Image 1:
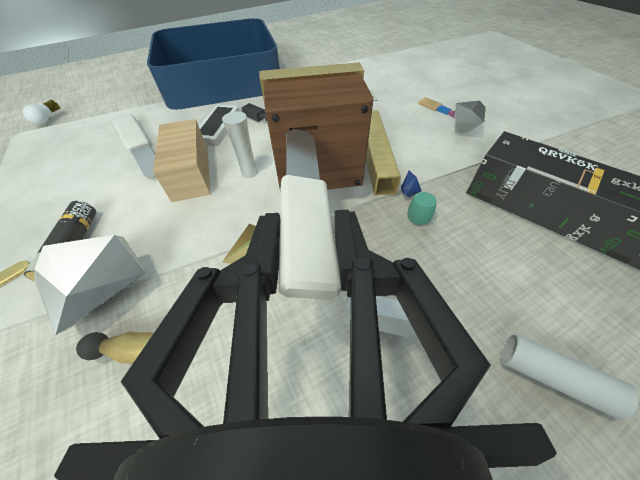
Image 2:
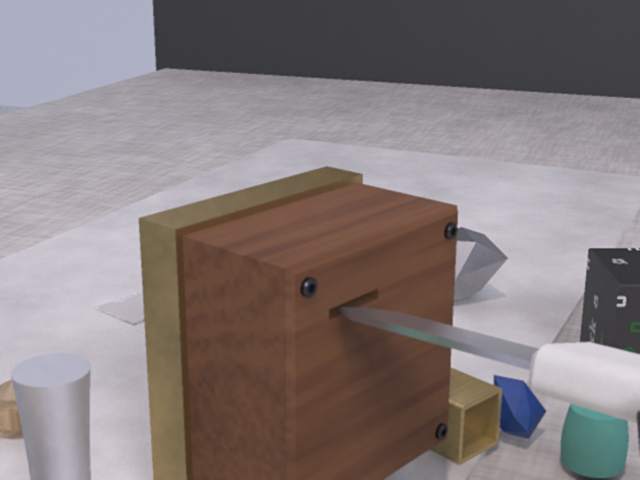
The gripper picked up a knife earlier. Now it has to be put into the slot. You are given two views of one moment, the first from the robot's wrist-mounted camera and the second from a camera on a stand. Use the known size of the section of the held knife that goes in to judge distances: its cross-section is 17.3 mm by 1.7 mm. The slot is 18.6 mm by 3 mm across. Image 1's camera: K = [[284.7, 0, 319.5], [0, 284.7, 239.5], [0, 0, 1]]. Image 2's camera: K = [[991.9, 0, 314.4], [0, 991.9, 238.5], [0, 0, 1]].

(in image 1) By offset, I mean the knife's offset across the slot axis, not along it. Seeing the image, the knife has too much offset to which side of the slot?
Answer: The left

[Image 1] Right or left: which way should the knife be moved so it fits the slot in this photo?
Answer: right

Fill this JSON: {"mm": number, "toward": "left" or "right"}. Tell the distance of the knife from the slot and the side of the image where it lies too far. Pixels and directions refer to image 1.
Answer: {"mm": 2.6, "toward": "left"}

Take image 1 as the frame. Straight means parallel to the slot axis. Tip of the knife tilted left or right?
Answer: Right

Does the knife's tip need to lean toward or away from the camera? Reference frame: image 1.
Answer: It needs to lean toward the camera.

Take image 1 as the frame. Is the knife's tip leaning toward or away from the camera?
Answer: It's leaning away from the camera.

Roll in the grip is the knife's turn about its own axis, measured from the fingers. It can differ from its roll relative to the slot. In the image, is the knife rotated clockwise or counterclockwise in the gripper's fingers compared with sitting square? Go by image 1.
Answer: clockwise

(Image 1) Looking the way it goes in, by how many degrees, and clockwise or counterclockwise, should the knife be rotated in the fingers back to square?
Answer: It should be rotated 16° counterclockwise back to square.

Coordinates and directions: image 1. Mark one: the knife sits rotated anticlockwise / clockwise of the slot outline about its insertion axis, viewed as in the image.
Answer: clockwise

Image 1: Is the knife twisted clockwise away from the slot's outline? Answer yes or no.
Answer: Yes

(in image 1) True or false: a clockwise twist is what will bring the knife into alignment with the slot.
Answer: False
